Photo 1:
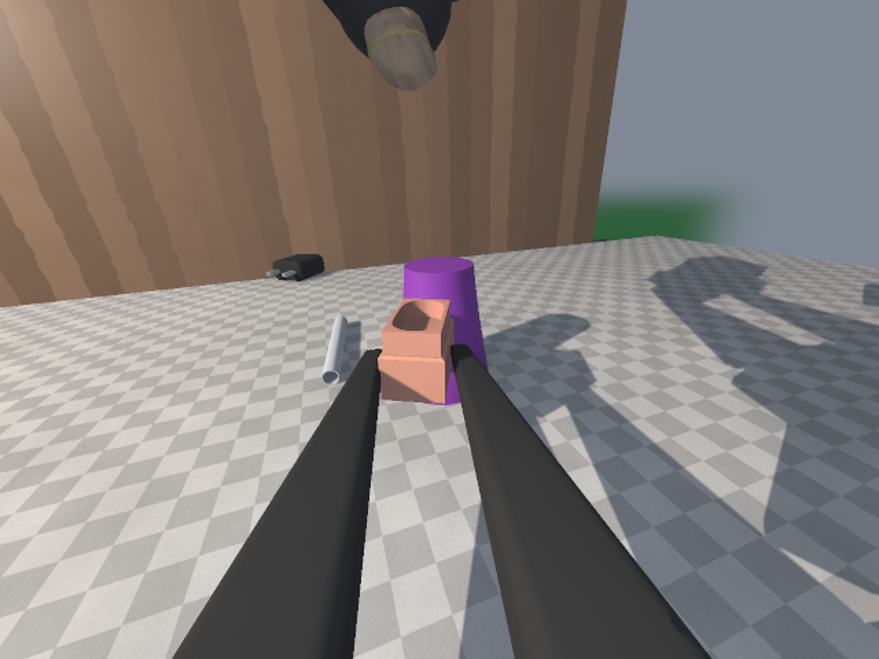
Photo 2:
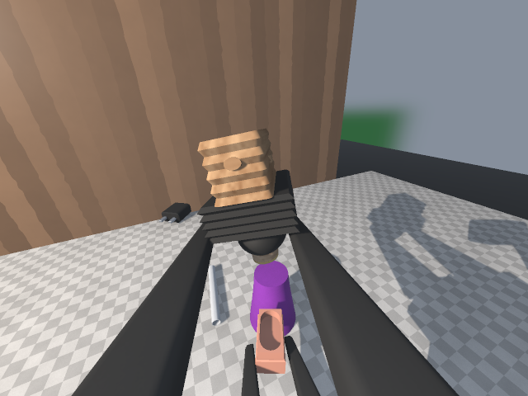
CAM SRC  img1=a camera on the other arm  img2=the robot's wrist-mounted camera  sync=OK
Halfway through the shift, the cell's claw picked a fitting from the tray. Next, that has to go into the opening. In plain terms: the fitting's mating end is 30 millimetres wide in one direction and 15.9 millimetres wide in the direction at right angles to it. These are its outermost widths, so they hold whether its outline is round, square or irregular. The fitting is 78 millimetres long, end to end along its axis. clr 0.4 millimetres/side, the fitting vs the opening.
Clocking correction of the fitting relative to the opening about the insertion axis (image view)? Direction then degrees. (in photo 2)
CCW 3 deg
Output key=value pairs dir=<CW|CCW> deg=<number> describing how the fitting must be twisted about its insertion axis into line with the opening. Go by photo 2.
dir=CCW deg=3
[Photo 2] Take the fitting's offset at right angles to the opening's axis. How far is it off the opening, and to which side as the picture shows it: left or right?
1.8 mm to the left
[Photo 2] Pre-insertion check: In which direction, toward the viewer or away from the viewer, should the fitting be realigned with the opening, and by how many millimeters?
Toward the viewer, 4.8 mm
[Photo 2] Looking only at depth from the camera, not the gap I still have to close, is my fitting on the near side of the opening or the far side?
It's on the far side.
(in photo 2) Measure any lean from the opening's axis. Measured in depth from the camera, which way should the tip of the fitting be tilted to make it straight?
Away from the camera
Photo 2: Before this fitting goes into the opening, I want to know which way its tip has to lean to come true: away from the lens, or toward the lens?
Away from the lens
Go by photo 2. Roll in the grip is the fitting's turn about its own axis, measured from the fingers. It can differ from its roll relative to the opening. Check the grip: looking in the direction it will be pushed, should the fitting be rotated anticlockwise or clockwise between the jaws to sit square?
It should be rotated anticlockwise between the jaws.
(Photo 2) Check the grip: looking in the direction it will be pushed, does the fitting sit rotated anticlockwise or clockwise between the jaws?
It sits rotated clockwise between the jaws.
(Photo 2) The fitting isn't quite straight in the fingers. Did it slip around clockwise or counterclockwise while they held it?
It slipped around clockwise, 9 degrees.
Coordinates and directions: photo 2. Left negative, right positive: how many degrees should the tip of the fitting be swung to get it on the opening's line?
-11°
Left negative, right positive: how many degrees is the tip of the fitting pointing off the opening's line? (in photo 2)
11°
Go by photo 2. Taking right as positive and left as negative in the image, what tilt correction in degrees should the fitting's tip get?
-11°
